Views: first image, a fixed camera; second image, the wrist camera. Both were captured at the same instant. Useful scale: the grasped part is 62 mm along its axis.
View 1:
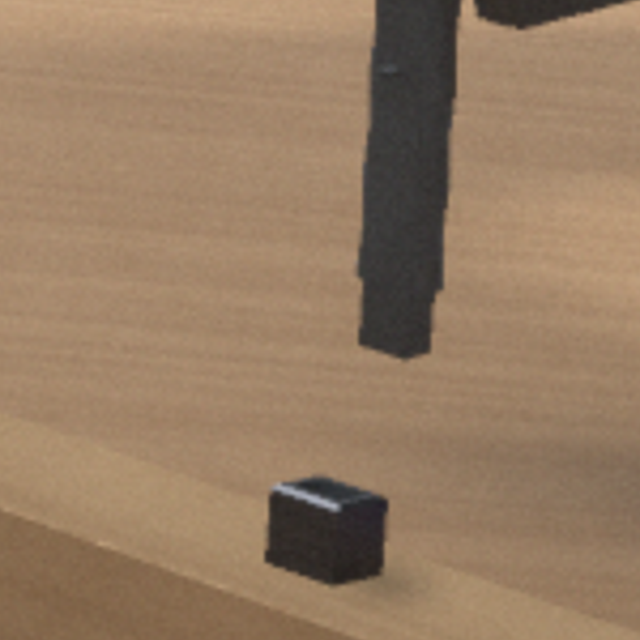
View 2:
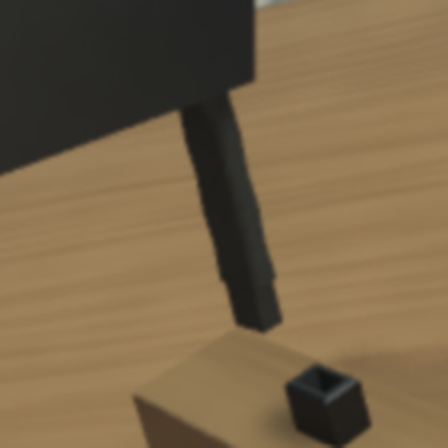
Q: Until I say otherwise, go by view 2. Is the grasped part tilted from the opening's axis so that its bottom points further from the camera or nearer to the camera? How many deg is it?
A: Nearer, 4°

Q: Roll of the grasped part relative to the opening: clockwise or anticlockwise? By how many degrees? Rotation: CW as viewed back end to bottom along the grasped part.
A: Can't tell exactly from this view: probably between 10° clockwise and 23° anticlockwise. A closer look or another angle would help.

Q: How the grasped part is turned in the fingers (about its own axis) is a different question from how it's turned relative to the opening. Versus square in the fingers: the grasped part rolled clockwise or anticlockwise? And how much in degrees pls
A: Can't tell exactly from this view: probably between 6° clockwise and 27° anticlockwise. A closer look or another angle would help.

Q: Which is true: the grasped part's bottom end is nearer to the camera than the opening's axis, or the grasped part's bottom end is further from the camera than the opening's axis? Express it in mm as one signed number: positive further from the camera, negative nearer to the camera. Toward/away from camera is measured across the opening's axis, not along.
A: -4

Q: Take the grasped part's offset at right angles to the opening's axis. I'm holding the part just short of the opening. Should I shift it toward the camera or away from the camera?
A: I should shift it away from the camera.
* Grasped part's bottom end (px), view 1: x=394, y=349
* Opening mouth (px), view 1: x=329, y=489
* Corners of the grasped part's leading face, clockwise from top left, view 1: x=358, y=345, x=383, y=337, x=430, y=353, x=405, y=361
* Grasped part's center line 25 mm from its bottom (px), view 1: x=413, y=64
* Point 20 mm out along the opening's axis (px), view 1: x=348, y=258
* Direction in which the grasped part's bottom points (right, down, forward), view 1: [-0.09, 0.96, 0.27]
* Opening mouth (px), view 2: x=320, y=380
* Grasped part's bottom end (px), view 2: x=259, y=324
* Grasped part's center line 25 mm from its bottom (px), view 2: x=209, y=126
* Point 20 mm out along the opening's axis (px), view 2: x=280, y=235
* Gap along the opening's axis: 11 mm
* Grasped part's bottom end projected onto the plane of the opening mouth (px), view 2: x=282, y=406
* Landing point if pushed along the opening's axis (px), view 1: x=383, y=478
